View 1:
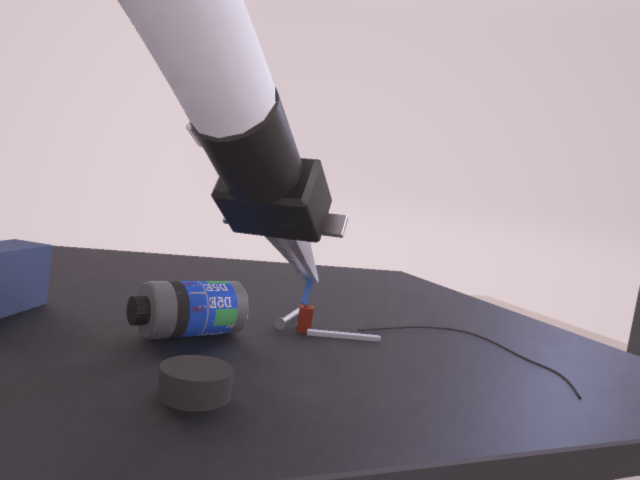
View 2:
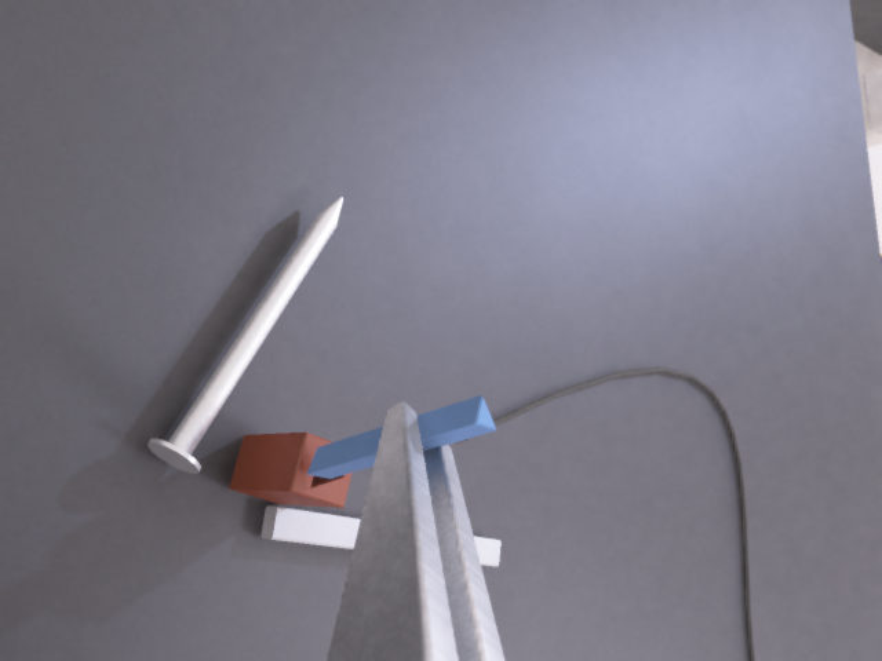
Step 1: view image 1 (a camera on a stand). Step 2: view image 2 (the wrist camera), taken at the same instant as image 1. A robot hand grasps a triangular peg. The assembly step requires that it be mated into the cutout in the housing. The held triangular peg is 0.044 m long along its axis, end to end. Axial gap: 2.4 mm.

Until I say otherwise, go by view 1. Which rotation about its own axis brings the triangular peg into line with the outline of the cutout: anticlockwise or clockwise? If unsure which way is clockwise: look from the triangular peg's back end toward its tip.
anticlockwise

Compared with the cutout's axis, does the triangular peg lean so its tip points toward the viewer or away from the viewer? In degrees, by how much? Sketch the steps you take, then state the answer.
If it were straight, the triangular peg would be seen about 77° from end-on
It's seen about 94° from end-on
Its back end leans 94 - 77 = 17° away from the viewer, so its tip points toward the viewer
Answer: toward, 17°

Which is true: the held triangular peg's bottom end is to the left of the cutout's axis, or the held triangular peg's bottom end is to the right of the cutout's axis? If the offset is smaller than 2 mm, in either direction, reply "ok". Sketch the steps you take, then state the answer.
Tip at (303, 304), cutout at (306, 306)
Gap along the axis ≈ 2.4 mm
Pushed straight in, it lands at (302, 306)
Its miss has a component of 3.8 px to the left
Scale that way ≈ 0.95 px/mm
Offset = 3.8 / 0.95 = 4.0 mm
Answer: left

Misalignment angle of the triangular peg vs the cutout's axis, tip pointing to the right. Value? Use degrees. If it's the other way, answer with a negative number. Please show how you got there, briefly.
Tip at (303, 304)
20 mm back along its center line: (308, 285)
If it were straight, that would be at (305, 285)
The difference has a component of 2.5 px to the right
At about 0.95 px/mm, that's 2.5 / 0.95 = 2.6 mm
Its back end leans asin(2.6 / 20) = 7° that way, so its tip points to the left
Answer: -7
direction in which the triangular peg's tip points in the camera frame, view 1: [-0.26, 0.95, -0.19]
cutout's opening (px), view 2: (325, 470)
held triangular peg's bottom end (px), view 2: (317, 467)
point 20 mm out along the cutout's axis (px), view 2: (383, 471)
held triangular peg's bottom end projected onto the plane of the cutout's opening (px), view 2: (310, 467)
